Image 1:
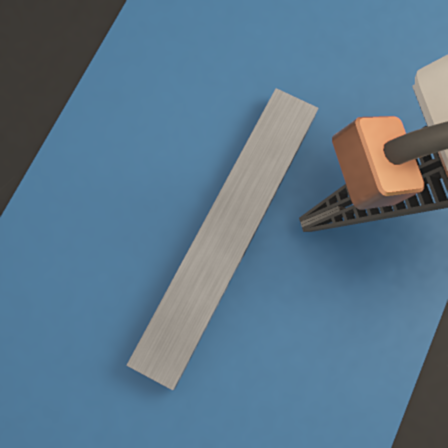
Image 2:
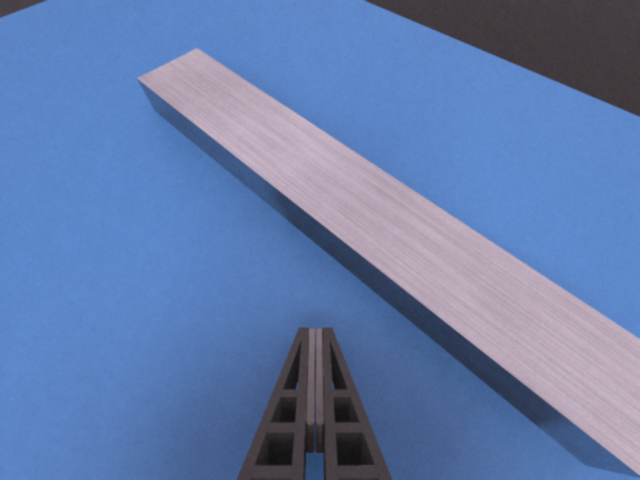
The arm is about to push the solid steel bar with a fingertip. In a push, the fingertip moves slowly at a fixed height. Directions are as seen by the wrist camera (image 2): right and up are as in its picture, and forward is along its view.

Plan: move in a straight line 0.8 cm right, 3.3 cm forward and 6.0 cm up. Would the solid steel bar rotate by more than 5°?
No.

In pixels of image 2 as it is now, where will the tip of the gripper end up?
(334, 176)

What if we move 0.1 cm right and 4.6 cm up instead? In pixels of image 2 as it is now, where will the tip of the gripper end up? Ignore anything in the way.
(317, 197)
